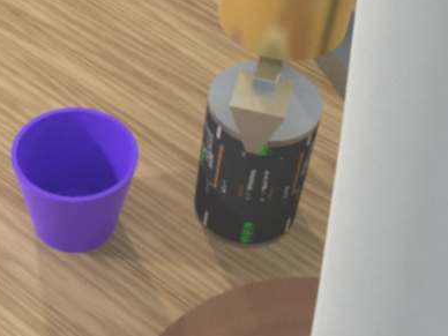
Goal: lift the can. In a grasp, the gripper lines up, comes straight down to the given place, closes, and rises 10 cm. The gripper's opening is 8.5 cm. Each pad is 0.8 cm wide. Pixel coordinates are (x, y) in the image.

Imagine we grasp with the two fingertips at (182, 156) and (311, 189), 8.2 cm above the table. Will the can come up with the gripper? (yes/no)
no
